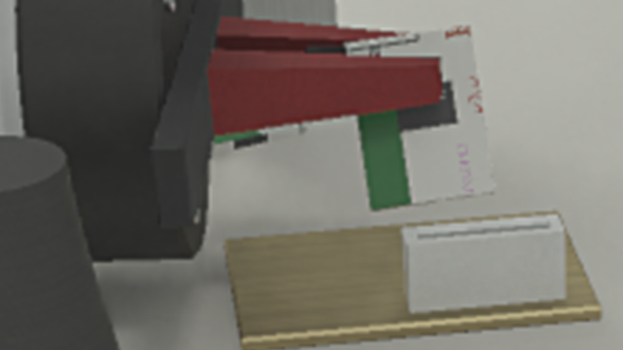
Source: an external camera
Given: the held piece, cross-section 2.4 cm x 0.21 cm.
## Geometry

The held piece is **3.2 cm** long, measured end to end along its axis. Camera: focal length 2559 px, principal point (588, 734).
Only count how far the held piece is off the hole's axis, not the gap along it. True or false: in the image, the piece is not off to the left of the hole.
False
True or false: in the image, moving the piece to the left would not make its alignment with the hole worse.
False
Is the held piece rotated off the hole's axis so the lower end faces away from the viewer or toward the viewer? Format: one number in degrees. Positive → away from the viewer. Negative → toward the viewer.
-33
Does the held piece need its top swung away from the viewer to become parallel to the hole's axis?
no
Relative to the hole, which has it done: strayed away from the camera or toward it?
away
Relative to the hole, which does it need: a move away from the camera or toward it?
toward
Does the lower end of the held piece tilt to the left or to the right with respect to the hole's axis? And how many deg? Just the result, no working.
right, 6°
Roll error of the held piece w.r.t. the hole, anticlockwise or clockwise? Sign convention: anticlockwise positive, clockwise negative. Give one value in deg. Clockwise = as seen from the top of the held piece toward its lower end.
-8
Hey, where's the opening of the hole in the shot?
(482, 229)
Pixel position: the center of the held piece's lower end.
(433, 202)
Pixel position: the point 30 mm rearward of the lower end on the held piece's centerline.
(409, 45)
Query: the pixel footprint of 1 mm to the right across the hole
5.3
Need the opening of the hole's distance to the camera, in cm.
49.5 cm
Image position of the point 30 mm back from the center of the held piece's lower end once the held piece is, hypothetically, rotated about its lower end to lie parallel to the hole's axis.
(424, 48)
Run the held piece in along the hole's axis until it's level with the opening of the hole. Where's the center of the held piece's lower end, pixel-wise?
(433, 217)
